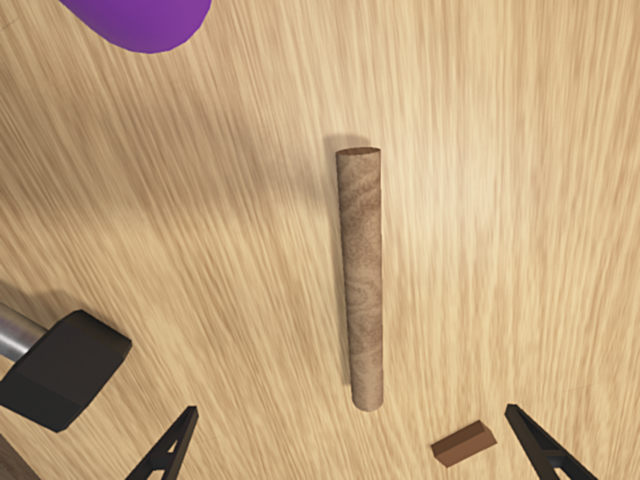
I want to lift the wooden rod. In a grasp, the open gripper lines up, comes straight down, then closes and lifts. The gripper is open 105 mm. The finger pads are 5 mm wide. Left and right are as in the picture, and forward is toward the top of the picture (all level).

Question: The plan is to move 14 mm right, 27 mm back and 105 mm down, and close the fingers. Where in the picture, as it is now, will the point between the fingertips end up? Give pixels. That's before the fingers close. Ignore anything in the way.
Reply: [357, 299]

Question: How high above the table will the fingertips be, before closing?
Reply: 14 mm

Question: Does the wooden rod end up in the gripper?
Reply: Yes
